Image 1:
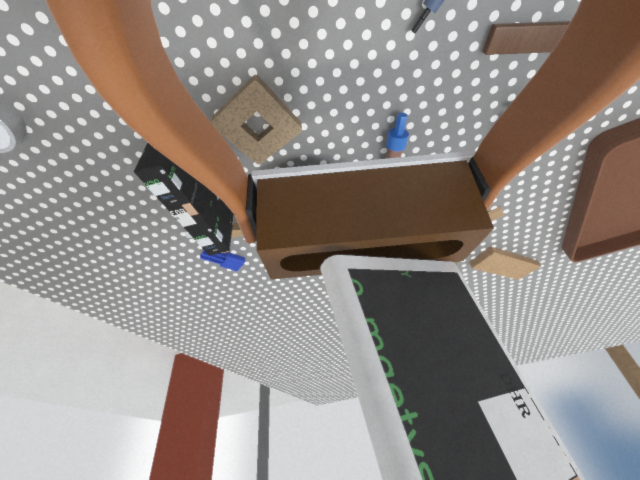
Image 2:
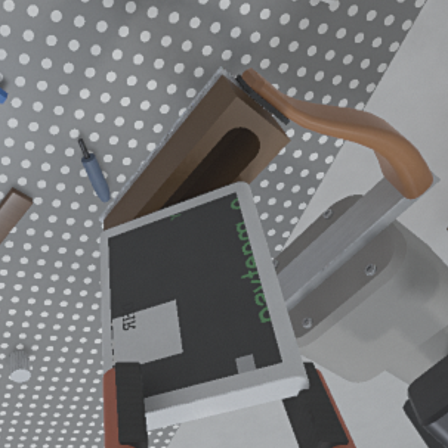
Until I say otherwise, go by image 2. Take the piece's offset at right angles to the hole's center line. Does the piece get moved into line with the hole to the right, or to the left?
right

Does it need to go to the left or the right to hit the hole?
right

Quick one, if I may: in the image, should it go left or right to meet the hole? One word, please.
right

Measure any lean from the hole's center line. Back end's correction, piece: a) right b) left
a

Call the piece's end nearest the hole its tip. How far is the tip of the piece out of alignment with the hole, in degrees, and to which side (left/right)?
3 degrees, right

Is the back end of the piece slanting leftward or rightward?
It slants leftward.

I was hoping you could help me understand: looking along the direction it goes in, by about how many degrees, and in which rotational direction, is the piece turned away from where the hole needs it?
29° clockwise

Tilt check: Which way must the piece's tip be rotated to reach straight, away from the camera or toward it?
The tip must be rotated 12° away from the camera.

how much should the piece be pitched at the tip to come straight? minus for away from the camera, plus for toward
-12°

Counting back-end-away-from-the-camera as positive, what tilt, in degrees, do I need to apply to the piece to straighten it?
-12 degrees

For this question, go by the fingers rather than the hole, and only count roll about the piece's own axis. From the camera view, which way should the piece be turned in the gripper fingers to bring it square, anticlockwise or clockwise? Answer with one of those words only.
clockwise

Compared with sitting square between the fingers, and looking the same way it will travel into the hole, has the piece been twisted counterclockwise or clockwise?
counterclockwise

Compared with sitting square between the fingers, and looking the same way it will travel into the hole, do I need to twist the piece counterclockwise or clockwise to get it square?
clockwise

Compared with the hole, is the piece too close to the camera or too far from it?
Too far
